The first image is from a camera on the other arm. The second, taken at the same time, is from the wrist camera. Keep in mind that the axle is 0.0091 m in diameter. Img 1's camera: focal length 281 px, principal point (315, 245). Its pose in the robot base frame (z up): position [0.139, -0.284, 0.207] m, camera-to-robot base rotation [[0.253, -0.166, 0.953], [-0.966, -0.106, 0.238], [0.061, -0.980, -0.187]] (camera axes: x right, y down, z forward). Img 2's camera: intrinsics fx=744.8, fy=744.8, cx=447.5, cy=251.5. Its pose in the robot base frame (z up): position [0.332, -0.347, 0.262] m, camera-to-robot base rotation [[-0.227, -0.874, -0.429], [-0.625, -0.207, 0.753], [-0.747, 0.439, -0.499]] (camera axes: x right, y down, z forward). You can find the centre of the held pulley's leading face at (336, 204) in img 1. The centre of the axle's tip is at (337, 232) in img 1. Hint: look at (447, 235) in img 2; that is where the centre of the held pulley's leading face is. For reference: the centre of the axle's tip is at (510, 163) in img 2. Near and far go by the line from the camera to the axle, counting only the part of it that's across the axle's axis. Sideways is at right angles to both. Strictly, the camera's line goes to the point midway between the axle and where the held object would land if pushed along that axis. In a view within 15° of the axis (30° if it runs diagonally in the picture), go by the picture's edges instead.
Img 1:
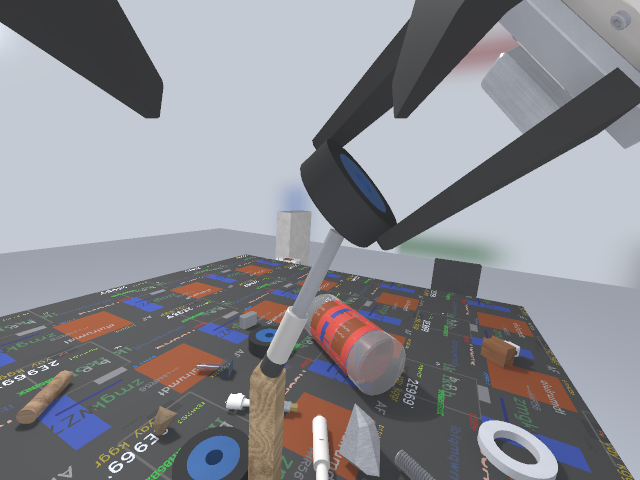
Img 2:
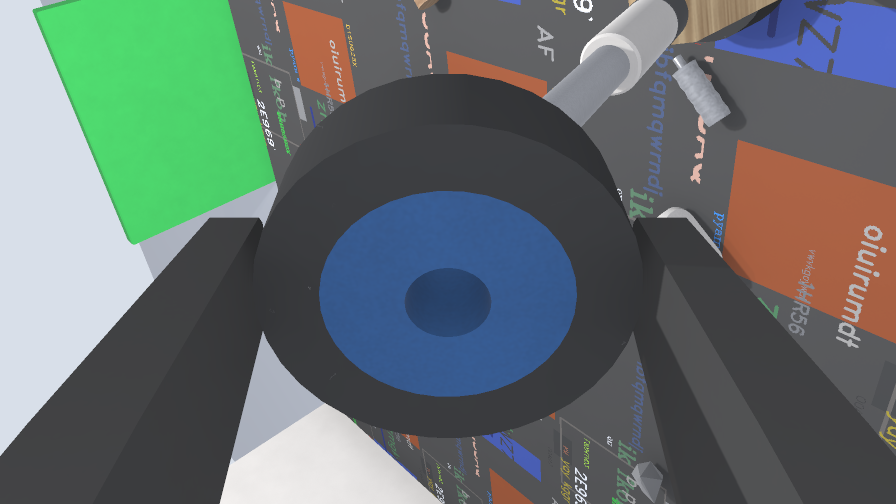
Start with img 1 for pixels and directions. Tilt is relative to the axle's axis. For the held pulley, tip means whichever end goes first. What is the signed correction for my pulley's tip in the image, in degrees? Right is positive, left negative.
25°

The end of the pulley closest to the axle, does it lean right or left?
It leans left.

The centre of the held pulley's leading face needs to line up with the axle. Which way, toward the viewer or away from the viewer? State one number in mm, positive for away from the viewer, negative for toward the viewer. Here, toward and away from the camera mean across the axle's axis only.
+5

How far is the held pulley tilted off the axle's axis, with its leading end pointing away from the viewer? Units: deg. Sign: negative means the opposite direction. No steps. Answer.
+12

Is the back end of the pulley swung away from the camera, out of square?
No
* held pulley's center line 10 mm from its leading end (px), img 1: (351, 192)
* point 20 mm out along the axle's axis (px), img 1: (354, 198)
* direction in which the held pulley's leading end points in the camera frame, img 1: [-0.72, 0.55, 0.42]
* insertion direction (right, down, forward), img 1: [-0.41, 0.87, 0.26]
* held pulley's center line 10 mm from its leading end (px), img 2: (447, 271)
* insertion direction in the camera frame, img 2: [0.46, -0.48, 0.74]
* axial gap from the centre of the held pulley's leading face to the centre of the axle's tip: 14 mm
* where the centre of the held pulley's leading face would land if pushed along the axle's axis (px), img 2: (484, 198)
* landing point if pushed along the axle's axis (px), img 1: (325, 228)

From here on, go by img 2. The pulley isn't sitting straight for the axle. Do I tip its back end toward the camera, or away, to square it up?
Away
